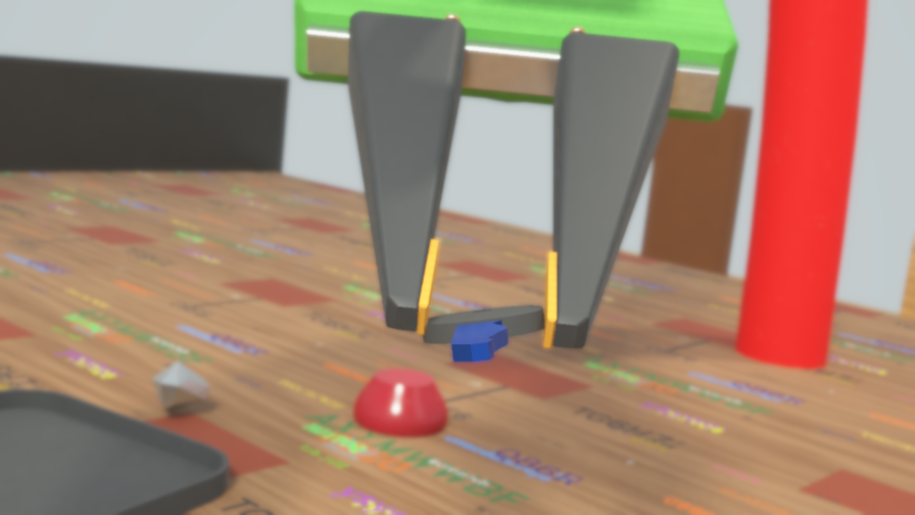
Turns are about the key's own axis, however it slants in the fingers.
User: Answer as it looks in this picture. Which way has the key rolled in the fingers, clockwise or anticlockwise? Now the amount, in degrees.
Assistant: anticlockwise, 13°
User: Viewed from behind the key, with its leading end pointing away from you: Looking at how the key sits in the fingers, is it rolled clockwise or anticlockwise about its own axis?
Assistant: clockwise
